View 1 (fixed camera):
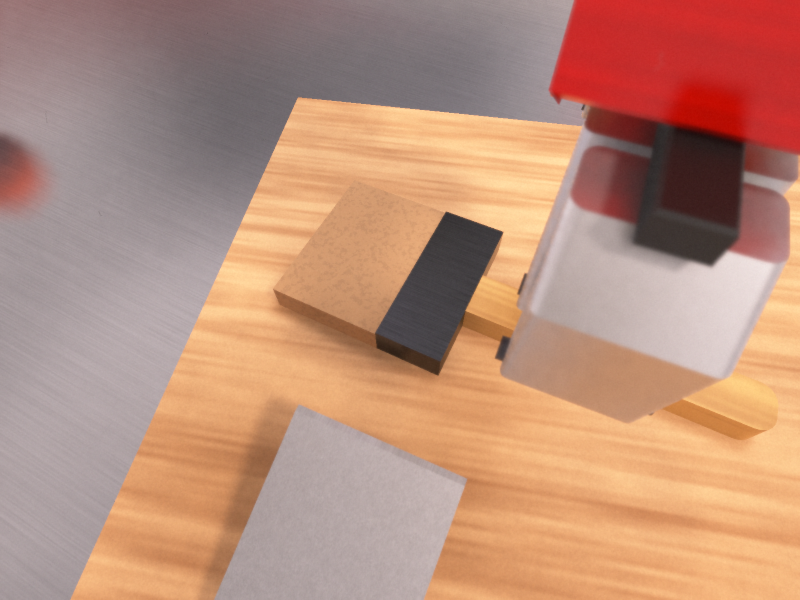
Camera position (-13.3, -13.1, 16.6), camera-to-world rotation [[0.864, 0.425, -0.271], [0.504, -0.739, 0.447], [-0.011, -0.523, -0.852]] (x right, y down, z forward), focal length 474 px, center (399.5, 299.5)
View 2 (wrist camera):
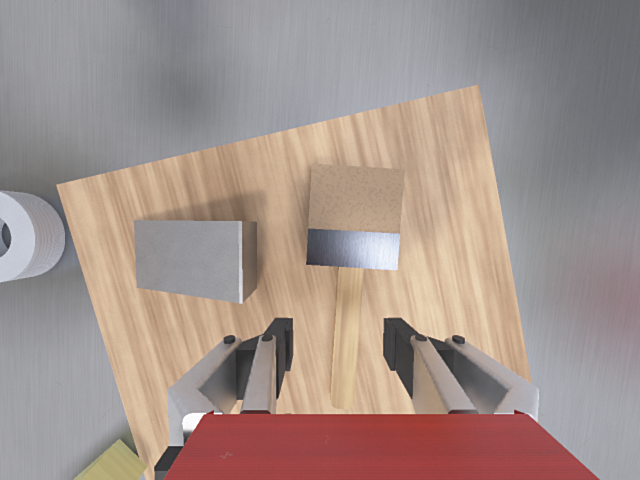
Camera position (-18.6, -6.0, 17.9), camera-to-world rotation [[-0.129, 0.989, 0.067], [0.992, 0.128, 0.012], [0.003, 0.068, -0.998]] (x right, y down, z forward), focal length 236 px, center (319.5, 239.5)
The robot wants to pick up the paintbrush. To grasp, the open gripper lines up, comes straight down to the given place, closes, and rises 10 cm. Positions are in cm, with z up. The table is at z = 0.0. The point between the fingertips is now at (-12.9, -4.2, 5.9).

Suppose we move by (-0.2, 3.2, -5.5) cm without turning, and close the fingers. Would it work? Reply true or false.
false

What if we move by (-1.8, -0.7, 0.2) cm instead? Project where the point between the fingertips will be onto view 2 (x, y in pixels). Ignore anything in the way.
(329, 302)

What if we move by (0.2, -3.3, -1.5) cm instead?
(280, 321)

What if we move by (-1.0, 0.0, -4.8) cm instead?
(334, 291)
